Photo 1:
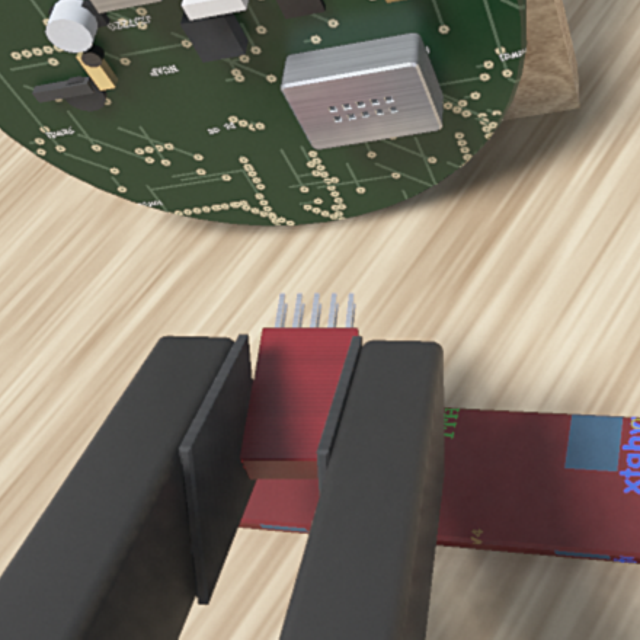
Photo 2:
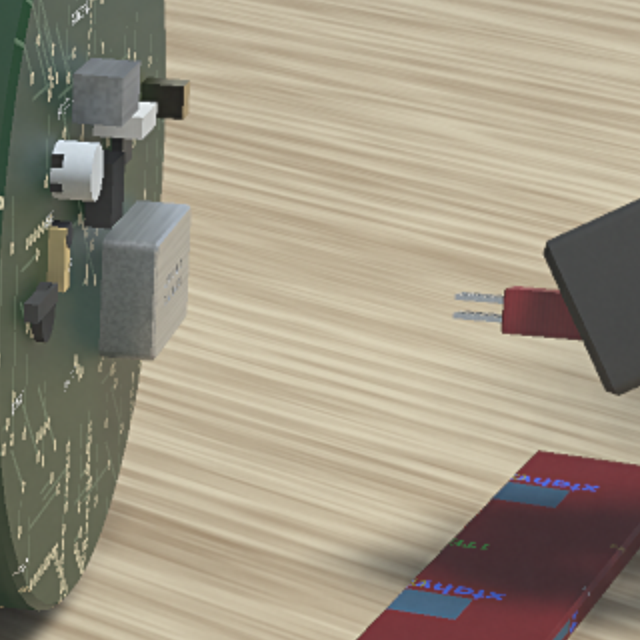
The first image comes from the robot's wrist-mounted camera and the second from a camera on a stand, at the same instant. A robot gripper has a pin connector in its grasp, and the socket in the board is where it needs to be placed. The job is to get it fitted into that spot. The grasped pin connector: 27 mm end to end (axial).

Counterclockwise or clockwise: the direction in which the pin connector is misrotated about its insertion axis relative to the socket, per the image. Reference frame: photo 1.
clockwise

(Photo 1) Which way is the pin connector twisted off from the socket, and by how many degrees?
Clockwise, 13°

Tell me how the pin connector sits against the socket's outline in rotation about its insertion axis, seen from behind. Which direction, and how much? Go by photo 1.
Clockwise, 13 degrees

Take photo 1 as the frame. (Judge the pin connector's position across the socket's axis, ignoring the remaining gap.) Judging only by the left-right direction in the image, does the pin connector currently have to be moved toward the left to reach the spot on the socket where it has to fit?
No

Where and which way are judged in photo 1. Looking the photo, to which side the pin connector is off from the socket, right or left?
Left
